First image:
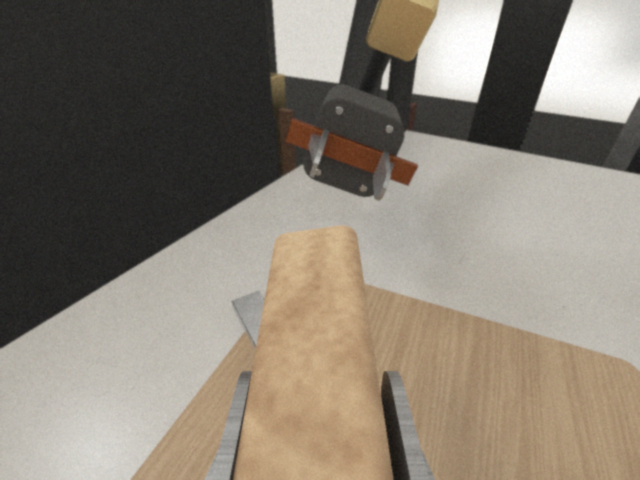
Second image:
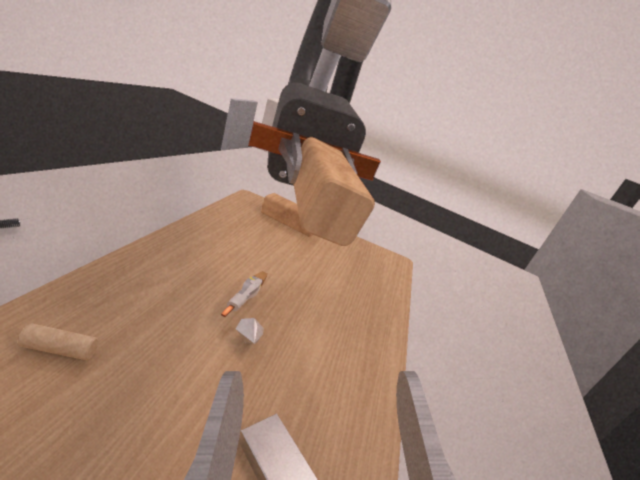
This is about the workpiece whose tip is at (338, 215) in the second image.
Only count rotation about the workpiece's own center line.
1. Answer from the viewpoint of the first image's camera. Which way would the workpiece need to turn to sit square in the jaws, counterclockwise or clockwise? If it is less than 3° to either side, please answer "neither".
clockwise

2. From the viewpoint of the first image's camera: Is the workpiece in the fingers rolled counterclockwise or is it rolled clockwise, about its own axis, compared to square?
counterclockwise
